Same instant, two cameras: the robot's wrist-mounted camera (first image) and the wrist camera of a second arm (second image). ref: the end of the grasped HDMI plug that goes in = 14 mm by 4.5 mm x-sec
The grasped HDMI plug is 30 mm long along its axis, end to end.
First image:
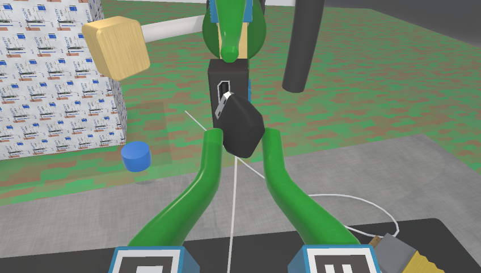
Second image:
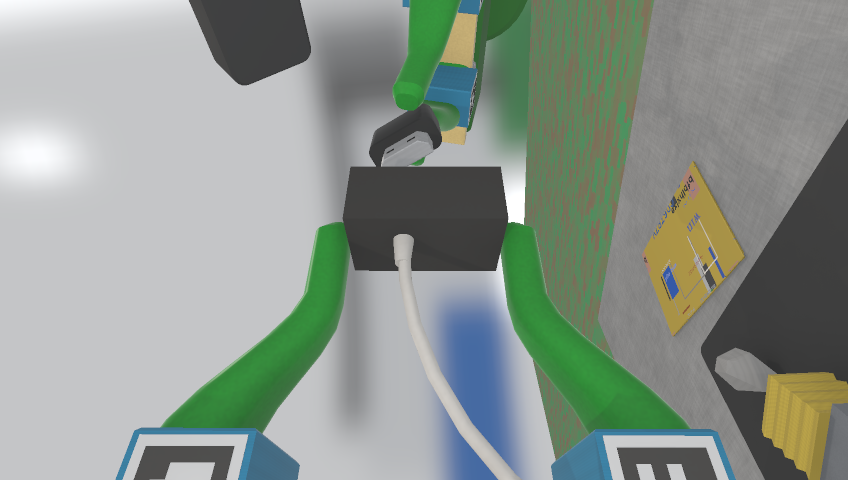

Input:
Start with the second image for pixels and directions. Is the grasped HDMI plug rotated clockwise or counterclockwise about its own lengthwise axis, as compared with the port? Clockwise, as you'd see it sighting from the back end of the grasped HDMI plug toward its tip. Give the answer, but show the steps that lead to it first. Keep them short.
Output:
Across its tip, its midline runs from x=381, y=171 to x=429, y=144
Matched to the port, that would run from x=376, y=158 to x=432, y=157
So it's rolled about 29° clockwise
Final answer: Clockwise
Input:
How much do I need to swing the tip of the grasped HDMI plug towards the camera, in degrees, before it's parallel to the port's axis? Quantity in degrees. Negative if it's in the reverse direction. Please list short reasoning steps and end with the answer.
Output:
Tip at x=404, y=158
30 mm back along its center line: x=406, y=126
If it were straight, that would be at x=407, y=87
The difference has a component of 33.1 px away from the camera
At about 2.81 px/mm, that's 33.1 / 2.81 = 11.8 mm
Its back end leans asin(11.8 / 30) = 23° that way, so its tip points towards the camera
Final answer: -23
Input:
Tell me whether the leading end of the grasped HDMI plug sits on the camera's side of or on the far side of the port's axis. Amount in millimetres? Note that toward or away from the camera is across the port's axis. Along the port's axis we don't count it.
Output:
0.0 mm
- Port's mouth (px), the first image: x=224, y=95
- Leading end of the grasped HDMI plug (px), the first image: x=223, y=104
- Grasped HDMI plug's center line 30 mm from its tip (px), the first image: x=250, y=142
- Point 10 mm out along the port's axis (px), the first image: x=223, y=106
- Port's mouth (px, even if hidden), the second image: x=405, y=186
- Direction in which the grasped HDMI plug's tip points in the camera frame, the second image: [0.03, 0.50, -0.87]
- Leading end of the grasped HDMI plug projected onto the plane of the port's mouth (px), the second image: x=403, y=186
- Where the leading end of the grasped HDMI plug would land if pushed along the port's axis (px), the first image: x=224, y=94
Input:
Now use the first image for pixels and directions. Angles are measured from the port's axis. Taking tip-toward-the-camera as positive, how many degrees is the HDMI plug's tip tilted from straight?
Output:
-5 degrees
